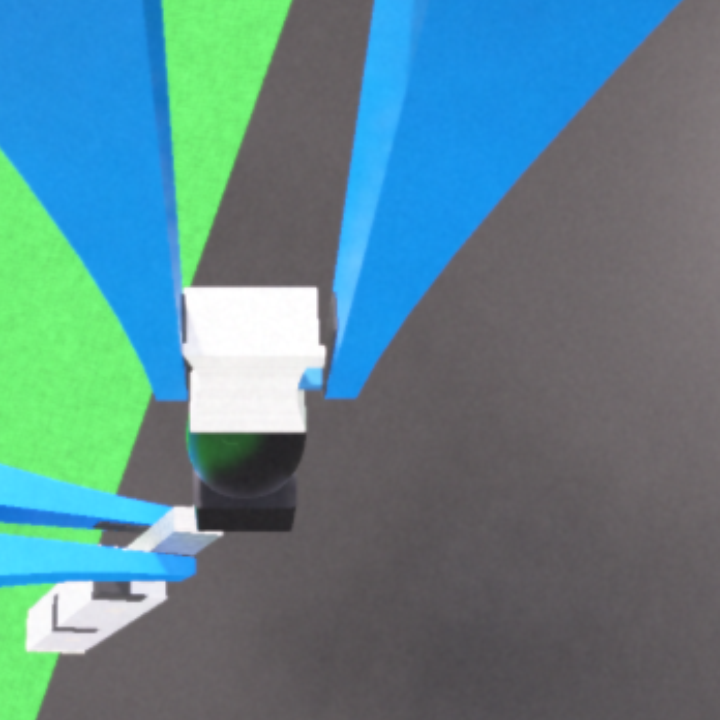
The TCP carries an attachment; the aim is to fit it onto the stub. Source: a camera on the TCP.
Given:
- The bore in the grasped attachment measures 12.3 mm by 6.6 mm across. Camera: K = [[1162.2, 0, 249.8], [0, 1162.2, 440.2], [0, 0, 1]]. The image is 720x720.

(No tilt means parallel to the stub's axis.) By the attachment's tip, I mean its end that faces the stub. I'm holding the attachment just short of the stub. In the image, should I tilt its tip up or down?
Up

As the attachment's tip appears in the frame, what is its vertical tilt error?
Tip tilted down

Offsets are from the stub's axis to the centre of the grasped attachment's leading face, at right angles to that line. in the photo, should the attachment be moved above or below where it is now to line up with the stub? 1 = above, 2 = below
1

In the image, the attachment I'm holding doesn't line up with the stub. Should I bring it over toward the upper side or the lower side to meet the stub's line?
upper

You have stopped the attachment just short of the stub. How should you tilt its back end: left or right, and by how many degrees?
Right, 20°

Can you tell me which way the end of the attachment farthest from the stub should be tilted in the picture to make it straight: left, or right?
Right

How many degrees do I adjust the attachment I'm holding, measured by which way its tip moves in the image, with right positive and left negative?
-20°
